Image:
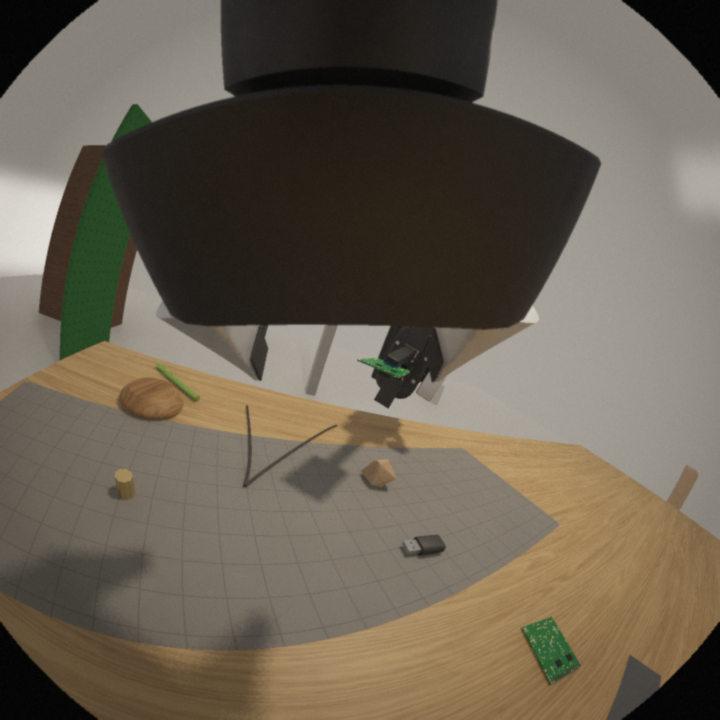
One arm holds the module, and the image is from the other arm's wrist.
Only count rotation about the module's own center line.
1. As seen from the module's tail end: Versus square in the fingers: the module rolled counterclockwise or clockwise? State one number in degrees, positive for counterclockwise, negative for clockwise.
-8
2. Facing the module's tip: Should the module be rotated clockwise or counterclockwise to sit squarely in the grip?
Clockwise
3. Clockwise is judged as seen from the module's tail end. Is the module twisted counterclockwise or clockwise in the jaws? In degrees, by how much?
Clockwise, 8°
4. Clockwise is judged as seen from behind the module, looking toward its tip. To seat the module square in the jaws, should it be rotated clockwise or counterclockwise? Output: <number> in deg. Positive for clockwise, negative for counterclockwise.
-8
